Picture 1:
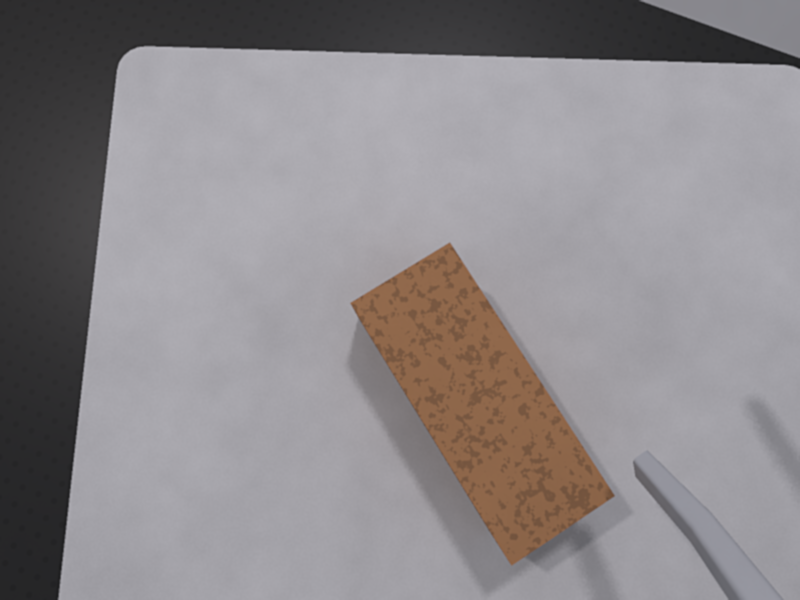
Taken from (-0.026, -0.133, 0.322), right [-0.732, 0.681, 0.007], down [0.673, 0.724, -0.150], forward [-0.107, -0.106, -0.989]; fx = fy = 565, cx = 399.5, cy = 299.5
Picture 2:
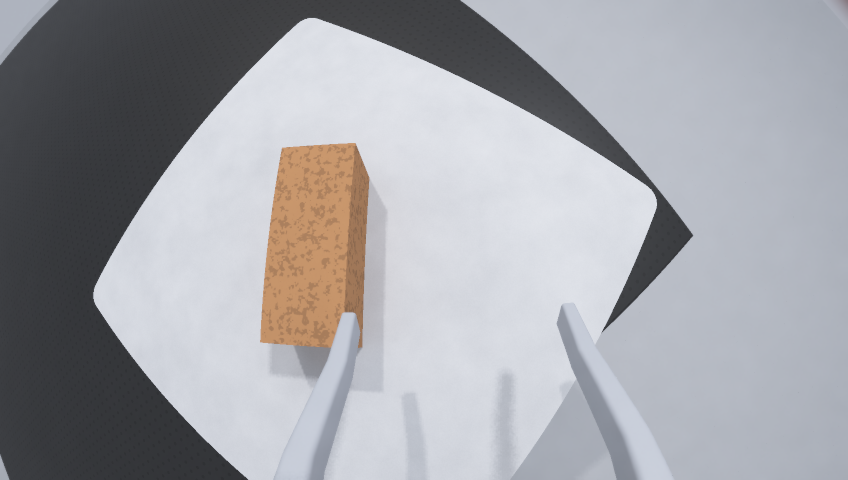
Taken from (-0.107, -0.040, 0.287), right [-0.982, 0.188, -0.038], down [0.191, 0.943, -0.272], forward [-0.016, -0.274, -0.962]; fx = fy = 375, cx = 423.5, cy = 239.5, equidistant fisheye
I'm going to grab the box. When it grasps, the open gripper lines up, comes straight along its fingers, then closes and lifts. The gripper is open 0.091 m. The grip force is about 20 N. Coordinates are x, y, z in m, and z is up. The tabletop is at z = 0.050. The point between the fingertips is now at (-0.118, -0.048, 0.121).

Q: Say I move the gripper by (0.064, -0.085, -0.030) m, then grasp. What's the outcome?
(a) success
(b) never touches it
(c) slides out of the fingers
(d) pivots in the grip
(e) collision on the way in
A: a

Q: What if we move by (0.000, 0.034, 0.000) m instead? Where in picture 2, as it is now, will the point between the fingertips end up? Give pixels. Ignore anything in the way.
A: (475, 395)

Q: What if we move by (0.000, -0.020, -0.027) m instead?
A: (449, 285)

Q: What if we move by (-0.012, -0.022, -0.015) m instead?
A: (472, 274)

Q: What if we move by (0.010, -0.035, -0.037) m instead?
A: (425, 267)
